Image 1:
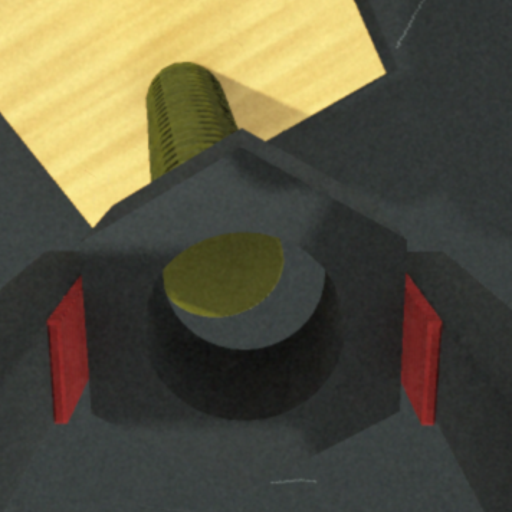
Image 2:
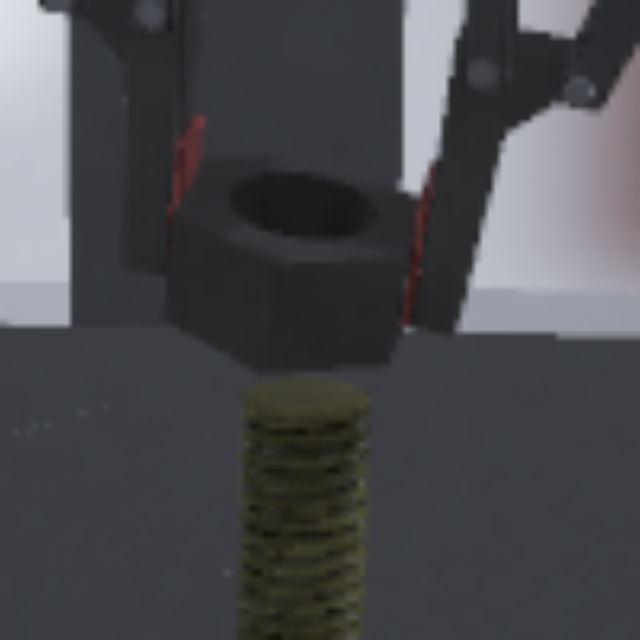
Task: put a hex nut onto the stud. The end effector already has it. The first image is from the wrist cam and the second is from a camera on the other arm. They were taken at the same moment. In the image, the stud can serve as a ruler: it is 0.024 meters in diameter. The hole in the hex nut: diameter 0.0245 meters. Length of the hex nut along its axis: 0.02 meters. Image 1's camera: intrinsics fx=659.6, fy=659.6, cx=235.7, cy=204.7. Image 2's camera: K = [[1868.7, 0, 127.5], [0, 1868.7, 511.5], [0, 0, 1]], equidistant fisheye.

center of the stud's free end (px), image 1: (222, 268)
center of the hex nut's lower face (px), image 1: (243, 274)
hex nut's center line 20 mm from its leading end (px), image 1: (243, 328)
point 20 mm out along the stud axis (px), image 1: (237, 339)
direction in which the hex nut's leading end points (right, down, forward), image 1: [0.01, -0.22, 0.97]
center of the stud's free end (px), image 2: (305, 394)
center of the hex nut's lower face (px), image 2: (289, 312)
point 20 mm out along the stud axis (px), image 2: (307, 283)
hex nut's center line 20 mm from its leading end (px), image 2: (302, 207)
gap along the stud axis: 17.0 mm
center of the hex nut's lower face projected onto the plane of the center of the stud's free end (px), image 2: (287, 408)
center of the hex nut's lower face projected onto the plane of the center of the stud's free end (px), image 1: (229, 219)
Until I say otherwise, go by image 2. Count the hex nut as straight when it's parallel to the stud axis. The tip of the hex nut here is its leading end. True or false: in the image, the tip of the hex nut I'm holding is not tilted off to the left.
False
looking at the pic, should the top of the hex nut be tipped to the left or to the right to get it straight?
left
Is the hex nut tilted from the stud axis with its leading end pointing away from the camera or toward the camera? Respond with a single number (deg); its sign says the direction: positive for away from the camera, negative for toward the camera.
17
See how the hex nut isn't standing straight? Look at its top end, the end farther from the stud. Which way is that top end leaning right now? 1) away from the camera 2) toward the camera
2
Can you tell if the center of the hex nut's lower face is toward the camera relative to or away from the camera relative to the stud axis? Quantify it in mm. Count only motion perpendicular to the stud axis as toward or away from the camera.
toward, 9.6 mm
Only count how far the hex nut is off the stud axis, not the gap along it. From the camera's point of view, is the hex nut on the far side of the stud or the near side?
The near side
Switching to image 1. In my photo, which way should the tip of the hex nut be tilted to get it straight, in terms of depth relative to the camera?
Toward the camera
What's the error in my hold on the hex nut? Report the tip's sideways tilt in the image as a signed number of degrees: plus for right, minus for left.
5°
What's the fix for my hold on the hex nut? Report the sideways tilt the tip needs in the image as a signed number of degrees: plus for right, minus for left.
-5°
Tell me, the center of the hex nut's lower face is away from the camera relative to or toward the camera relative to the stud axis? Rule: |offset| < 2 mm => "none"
toward
